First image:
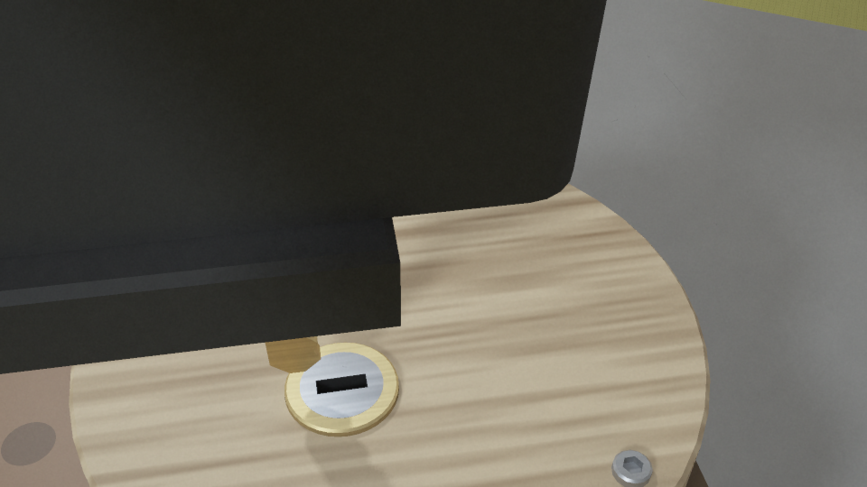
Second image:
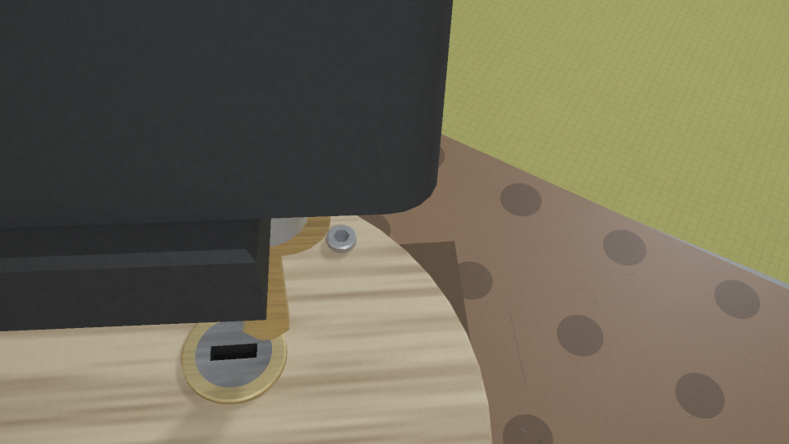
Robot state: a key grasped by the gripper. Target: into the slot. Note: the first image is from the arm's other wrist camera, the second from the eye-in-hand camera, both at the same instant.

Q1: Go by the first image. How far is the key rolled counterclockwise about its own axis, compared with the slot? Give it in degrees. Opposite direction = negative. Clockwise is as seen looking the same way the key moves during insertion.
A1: -1
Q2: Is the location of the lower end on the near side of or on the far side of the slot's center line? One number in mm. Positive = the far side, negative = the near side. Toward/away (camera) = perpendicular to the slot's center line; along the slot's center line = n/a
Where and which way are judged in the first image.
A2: 0
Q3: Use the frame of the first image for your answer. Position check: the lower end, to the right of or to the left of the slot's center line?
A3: Left
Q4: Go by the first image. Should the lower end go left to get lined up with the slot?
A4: No
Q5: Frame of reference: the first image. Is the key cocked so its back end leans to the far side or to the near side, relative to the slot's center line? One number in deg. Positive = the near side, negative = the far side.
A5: 6
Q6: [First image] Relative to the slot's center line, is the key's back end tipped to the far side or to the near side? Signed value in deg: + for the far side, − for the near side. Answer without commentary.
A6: -6
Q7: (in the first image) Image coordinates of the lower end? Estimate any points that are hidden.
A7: [297, 365]
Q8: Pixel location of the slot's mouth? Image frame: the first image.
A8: [341, 384]
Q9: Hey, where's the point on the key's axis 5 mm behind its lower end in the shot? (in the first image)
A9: [294, 348]
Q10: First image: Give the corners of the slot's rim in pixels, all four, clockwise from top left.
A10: [315, 380], [365, 373], [367, 387], [317, 394]
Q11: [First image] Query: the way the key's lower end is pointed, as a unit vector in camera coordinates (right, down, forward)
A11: [-0.02, 0.66, 0.75]
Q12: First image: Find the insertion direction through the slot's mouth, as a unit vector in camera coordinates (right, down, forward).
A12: [-0.01, 0.74, 0.67]
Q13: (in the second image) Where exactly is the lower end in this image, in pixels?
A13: [267, 333]
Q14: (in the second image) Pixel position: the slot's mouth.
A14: [233, 352]
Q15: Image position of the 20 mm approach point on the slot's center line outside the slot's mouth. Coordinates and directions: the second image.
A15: [216, 299]
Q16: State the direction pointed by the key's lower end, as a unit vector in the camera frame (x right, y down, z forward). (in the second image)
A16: [-0.02, 0.66, 0.75]
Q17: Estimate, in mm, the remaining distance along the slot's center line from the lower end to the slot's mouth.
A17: 7 mm
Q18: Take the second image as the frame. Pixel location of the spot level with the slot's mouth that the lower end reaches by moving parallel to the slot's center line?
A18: [271, 349]
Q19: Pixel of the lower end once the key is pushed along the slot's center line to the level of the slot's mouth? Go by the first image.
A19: [300, 389]
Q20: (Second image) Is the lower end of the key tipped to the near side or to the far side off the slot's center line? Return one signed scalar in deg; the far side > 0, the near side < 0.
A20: -6
